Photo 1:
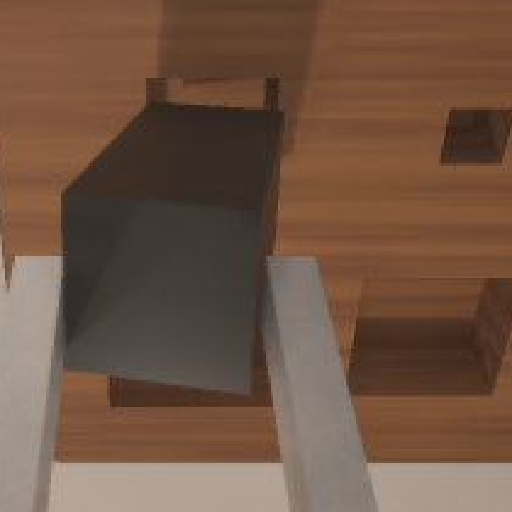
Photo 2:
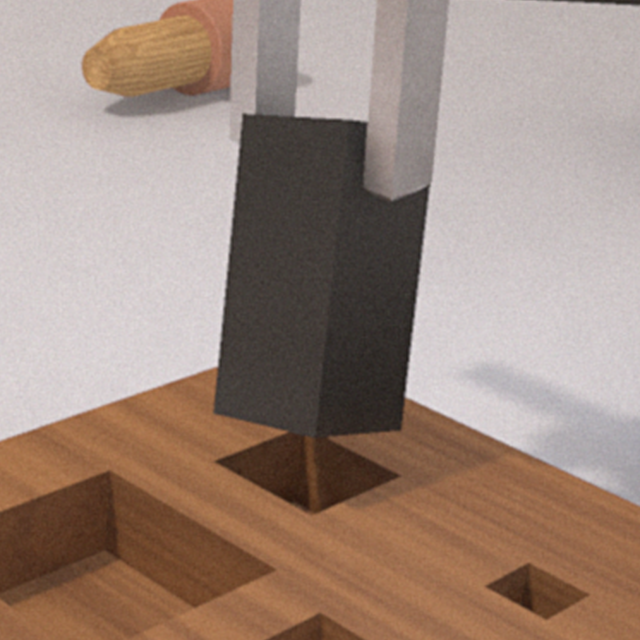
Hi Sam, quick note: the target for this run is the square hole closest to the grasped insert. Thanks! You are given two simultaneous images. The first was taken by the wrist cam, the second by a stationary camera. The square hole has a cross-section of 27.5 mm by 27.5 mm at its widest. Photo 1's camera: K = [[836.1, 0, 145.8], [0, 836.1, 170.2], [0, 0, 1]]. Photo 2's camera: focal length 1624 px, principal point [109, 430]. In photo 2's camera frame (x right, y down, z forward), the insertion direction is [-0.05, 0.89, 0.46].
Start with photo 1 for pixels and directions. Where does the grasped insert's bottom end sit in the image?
[213, 170]

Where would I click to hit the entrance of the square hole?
[210, 136]

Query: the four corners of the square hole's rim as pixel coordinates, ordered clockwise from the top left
[146, 77], [279, 77], [269, 191], [146, 191]

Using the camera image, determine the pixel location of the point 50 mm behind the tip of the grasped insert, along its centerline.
[169, 266]

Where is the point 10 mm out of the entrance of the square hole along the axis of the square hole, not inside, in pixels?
[213, 160]

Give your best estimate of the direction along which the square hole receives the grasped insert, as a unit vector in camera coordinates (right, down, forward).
[0.00, -0.50, 0.86]

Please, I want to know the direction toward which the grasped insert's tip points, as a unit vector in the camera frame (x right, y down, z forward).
[0.21, -0.28, 0.94]

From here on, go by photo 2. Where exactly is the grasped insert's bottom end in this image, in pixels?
[307, 422]

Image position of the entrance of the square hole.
[307, 468]

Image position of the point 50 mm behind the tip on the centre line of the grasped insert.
[334, 172]

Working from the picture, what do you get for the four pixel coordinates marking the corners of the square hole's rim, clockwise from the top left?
[212, 461], [303, 425], [402, 476], [311, 516]

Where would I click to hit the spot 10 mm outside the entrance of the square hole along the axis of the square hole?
[312, 425]

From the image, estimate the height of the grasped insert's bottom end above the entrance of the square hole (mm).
11 mm

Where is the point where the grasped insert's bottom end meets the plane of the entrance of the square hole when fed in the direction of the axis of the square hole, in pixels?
[301, 471]

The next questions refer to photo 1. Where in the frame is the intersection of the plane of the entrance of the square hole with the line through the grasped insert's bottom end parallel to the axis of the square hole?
[209, 144]

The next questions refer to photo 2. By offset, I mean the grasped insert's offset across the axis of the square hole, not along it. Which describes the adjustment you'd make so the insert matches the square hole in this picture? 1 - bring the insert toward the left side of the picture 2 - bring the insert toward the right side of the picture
2

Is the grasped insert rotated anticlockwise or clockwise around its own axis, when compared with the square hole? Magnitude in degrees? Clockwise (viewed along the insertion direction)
0°

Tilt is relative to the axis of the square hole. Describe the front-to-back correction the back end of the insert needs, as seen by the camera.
Leaning toward the camera

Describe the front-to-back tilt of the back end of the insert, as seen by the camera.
Leaning away from the camera

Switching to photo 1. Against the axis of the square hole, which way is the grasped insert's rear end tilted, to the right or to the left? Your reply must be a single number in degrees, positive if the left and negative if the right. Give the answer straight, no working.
10
